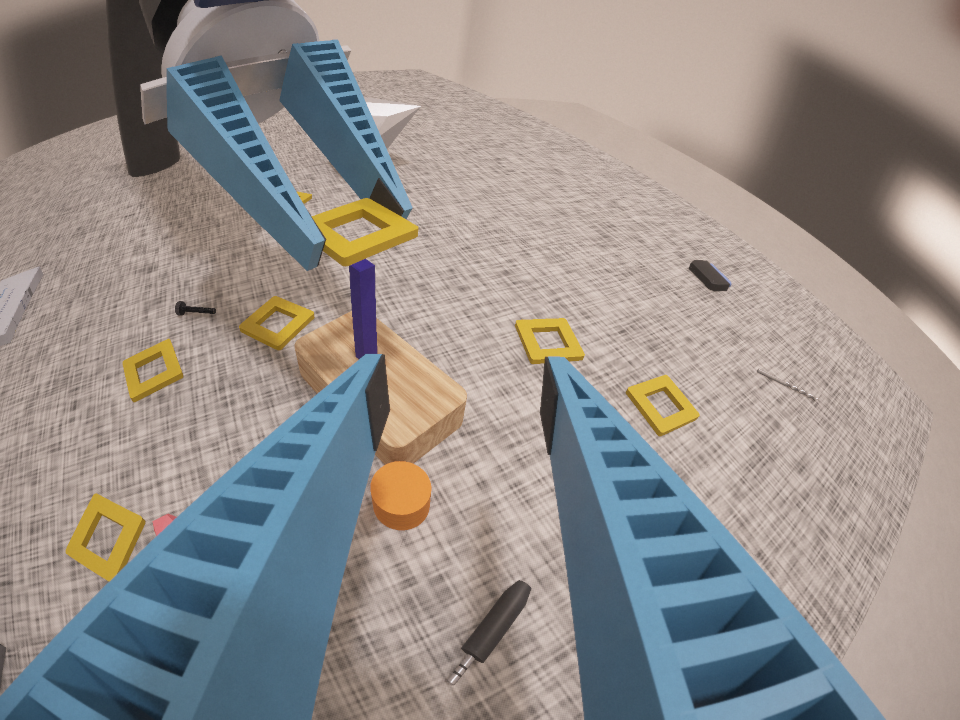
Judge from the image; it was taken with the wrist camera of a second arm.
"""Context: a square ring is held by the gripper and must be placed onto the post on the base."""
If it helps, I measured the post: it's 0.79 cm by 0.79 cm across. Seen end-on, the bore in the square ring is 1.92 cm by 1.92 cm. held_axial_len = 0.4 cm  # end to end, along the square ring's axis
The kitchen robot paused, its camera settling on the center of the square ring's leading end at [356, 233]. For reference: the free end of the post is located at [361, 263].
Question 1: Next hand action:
It's lined up and straight, so push it straight on.
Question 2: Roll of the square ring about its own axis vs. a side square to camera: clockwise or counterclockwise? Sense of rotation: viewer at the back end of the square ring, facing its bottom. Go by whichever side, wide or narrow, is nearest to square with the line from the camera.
counterclockwise
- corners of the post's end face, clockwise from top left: [350, 262], [363, 257], [373, 263], [359, 269]
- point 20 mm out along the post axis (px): [360, 220]
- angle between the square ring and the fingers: 63°
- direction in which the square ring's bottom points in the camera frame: [-0.13, 0.70, 0.70]
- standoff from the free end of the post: 15 mm
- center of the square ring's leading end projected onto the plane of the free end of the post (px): [357, 264]
